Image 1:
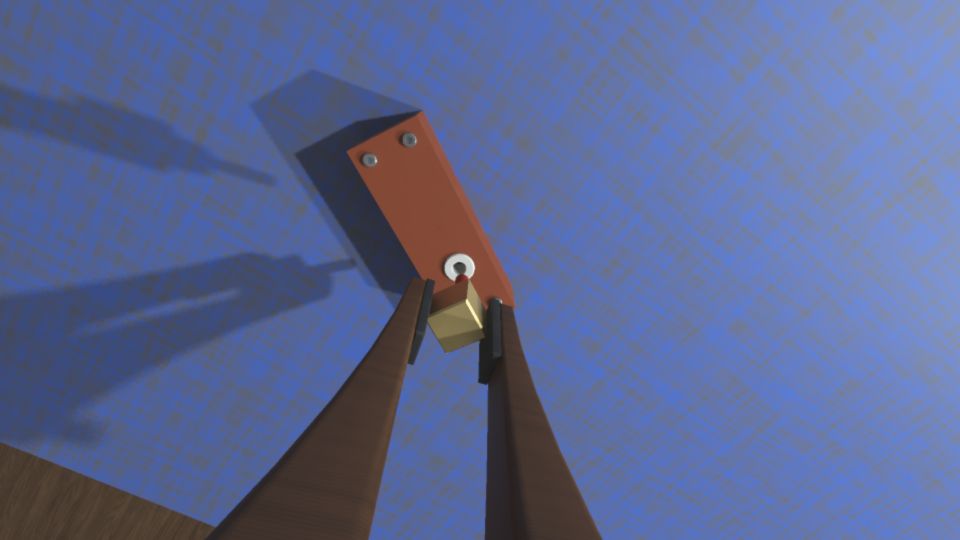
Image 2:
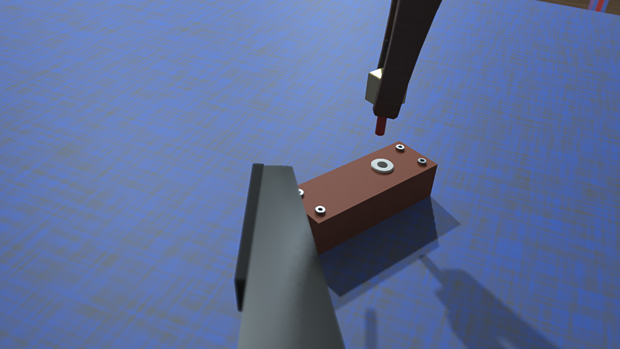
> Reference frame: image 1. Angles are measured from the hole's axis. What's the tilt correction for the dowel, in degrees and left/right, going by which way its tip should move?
1.6° left
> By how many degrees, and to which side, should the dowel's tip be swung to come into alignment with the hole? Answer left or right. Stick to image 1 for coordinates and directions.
1.6 degrees, left
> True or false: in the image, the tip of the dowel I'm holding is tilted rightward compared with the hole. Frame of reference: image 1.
True
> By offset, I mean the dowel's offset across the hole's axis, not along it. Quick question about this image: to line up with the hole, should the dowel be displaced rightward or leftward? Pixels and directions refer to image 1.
It should be displaced leftward.
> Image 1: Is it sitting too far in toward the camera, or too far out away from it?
Too far in toward the camera
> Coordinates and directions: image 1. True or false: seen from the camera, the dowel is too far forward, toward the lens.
True
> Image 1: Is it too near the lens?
Yes
